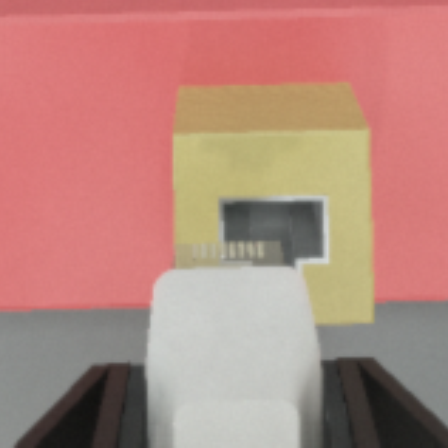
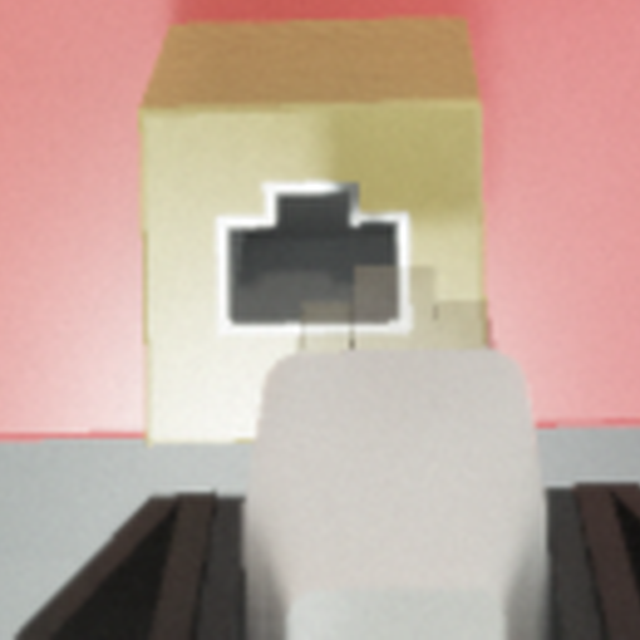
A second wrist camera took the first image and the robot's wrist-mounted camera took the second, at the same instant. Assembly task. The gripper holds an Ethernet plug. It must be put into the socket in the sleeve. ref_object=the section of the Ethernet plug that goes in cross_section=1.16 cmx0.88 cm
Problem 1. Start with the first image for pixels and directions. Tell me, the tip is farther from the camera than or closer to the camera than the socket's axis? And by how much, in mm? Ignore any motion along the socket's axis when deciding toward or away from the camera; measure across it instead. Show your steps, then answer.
The first image: tip at (227, 272), socket at (273, 230)
The second image: tip at (397, 352), socket at (313, 274)
Let g be the gap along the axis, d the offset away from the first image's camera, and s the offset to the right in the first image
s ≈ -5.5 mm
In the first image it looks 3.6 mm out along the axis: 0.38 g + 0.92 d + 0.05 s = 3.6
In the second image it looks 4.1 mm out along the axis: 0.38 g - 0.91 d + 0.13 s = 4.1
Solving: g = 11.4 mm, d = -0.5 mm
Answer: closer, 0.5 mm
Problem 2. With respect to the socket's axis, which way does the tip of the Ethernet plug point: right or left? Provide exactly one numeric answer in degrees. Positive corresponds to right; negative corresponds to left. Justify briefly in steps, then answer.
Tip at (227, 272)
30 mm back along its center line: (236, 437)
If it were straight, that would be at (230, 438)
The difference has a component of 5.2 px right
At about 12.4 px/mm, that's 5.2 / 12.4 = 0.4 mm
Its rear end leans asin(0.4 / 30) = 1° that way, so its tip points left
Answer: -1
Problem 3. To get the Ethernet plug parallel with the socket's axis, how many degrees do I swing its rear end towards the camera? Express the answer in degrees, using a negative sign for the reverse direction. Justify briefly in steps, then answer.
If it were straight, the Ethernet plug would be seen about 24° from end-on
It's seen about 24° from end-on
Its rear end leans 24 - 24 = 0°
Answer: 0
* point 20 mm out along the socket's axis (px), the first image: (283, 311)
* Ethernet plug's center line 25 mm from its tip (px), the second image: (397, 587)
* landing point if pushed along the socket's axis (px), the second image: (394, 276)
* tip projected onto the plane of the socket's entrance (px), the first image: (226, 229)
